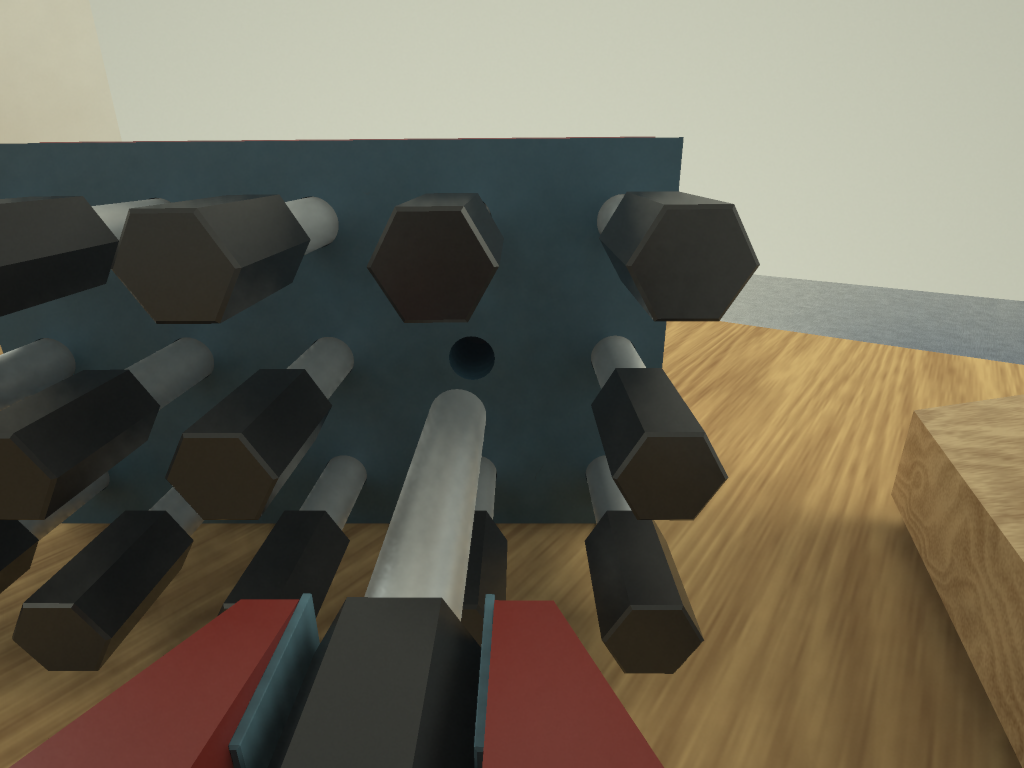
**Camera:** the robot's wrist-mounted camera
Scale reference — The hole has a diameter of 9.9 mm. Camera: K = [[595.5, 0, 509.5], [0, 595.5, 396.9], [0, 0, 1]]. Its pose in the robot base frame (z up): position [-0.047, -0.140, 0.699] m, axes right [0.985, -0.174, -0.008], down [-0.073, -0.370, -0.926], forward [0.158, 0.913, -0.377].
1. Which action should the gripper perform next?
It's lined up and straight, so slide it straight in.

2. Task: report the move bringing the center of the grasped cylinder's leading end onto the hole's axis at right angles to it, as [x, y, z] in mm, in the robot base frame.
[0.1, 0.0, -0.1]

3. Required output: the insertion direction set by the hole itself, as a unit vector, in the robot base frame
[0.19, 0.98, 0.00]

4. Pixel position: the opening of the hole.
[471, 358]

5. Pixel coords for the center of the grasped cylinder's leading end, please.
[458, 413]

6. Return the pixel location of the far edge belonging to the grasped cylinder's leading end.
[453, 433]

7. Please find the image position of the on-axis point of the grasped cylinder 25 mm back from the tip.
[440, 490]

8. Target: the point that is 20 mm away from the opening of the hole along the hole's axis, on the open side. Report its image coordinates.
[464, 392]

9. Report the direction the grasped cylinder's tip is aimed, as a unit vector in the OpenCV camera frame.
[0.01, -0.38, 0.93]

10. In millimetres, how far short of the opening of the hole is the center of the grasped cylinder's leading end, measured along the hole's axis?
29.8 mm

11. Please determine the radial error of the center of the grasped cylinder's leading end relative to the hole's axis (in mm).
0.2

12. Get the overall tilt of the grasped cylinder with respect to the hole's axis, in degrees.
0
